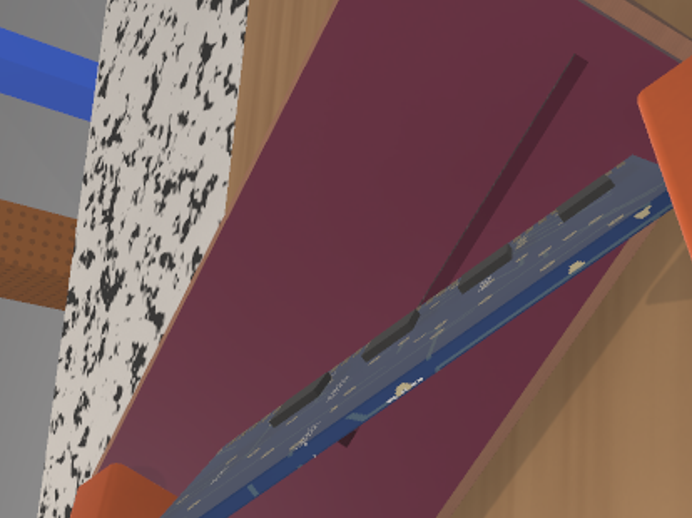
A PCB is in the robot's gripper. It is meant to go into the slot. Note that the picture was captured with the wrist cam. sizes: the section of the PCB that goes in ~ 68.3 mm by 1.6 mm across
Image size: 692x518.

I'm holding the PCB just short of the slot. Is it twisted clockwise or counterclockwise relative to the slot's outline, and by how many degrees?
Clockwise, 22.2 degrees.
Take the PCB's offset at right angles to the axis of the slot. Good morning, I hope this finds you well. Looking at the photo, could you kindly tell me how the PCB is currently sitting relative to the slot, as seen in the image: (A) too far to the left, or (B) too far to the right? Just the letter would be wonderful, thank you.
A
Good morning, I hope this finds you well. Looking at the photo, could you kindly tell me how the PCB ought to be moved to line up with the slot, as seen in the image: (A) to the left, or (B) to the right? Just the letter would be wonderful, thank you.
B
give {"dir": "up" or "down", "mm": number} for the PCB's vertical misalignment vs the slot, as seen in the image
{"dir": "down", "mm": 2.8}
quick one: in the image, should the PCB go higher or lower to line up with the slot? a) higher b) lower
a
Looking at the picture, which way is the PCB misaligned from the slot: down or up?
Down
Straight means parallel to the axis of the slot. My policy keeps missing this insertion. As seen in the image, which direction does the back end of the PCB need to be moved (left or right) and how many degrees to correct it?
Left, 7.0 degrees
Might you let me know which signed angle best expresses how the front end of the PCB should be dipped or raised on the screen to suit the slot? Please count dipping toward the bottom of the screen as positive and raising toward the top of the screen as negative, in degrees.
-6.8°
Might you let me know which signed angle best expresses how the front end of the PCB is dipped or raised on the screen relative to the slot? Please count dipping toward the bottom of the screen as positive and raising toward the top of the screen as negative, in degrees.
+6.8°
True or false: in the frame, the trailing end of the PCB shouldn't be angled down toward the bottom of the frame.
False
